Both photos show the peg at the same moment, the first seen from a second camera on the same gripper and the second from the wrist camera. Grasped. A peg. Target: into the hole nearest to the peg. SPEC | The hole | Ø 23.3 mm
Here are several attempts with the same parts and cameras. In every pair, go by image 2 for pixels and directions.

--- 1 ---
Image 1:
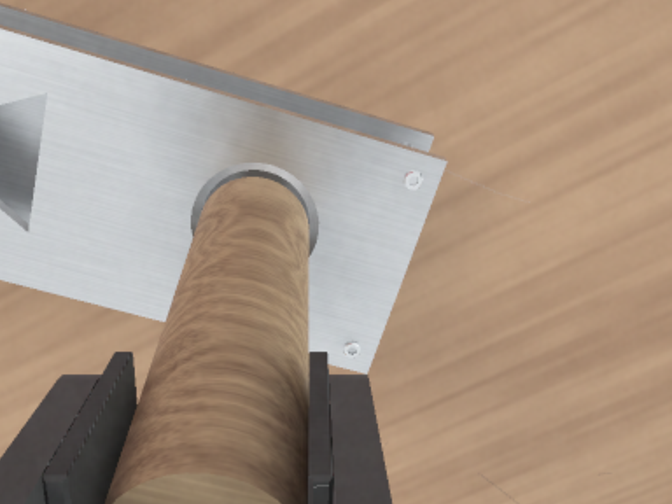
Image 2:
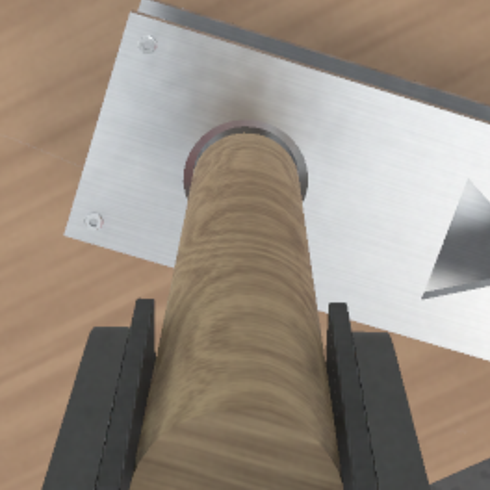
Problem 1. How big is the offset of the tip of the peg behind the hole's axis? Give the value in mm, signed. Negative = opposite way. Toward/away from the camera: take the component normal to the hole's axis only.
0.0
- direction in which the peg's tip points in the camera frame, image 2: [0.00, -0.19, 0.98]

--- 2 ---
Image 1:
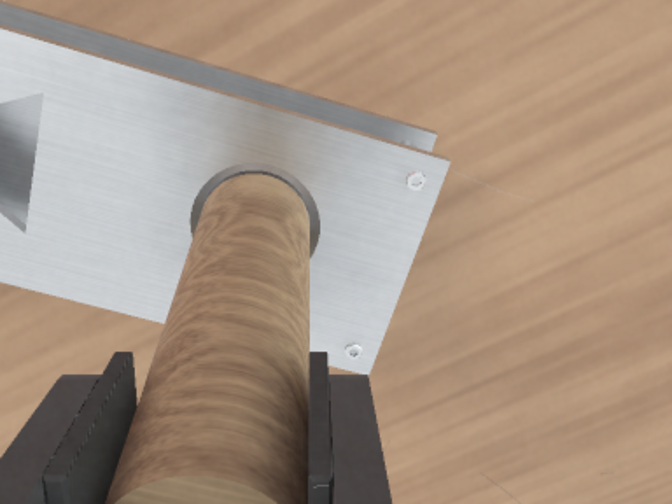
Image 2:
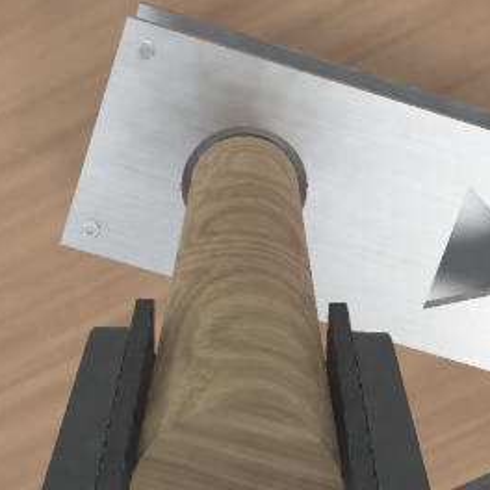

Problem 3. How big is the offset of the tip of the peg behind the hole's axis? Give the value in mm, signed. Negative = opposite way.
0.0
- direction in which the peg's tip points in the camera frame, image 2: [-0.01, -0.18, 0.98]

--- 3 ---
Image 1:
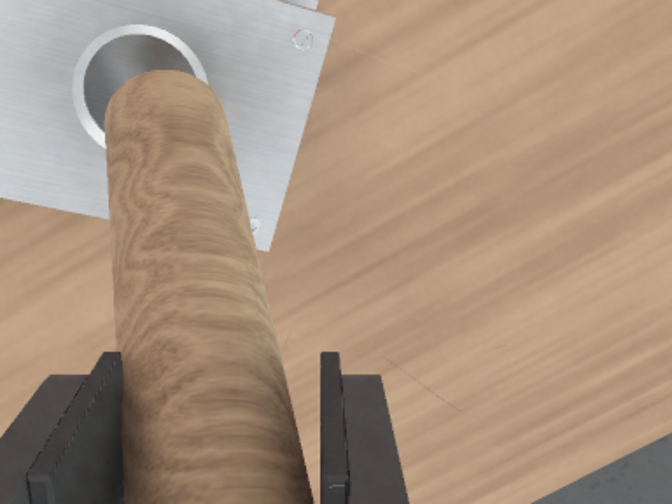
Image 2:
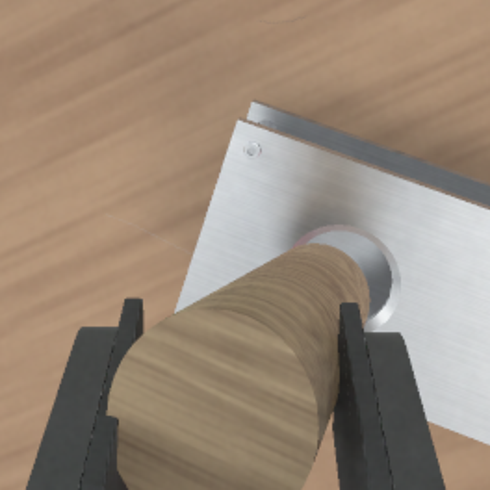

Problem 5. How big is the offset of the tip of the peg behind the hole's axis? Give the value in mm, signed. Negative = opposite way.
-1.4
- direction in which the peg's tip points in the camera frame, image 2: [0.18, 0.15, 0.97]

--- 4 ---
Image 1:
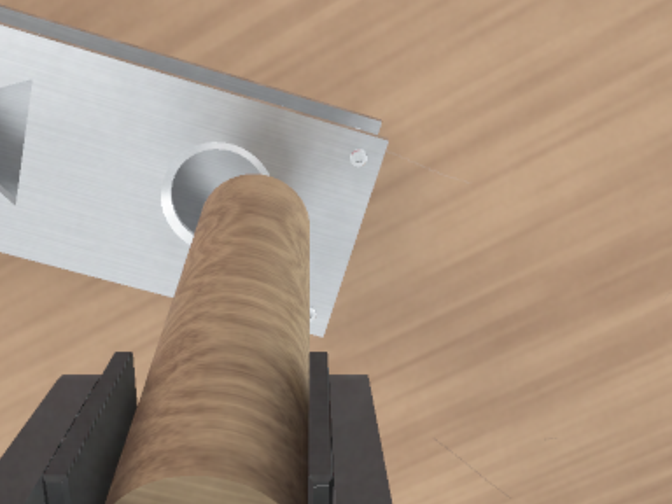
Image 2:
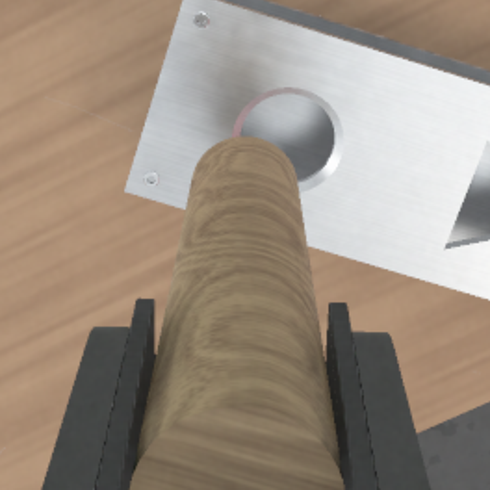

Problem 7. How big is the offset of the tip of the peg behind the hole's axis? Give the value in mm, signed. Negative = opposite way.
1.1
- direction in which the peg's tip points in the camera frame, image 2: [-0.01, -0.18, 0.98]

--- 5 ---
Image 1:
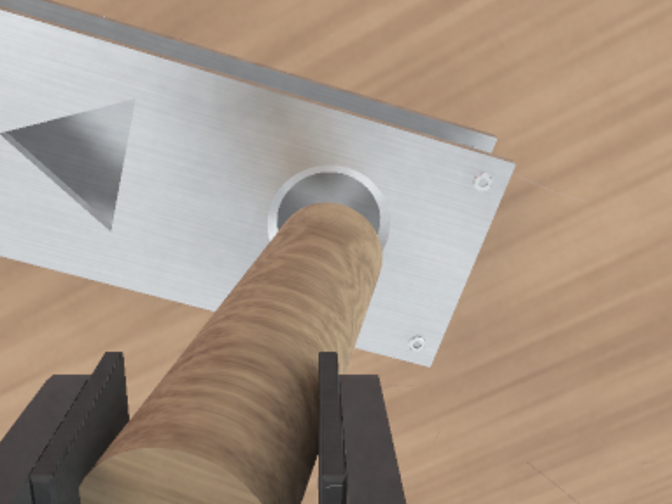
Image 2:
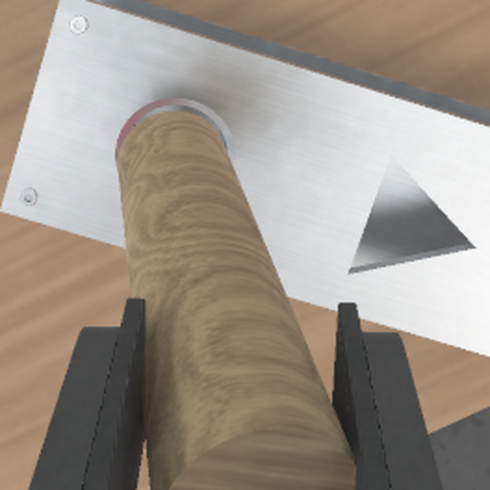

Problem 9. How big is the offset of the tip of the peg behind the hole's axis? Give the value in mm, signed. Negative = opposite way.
-2.5
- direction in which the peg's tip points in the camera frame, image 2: [-0.19, -0.26, 0.95]
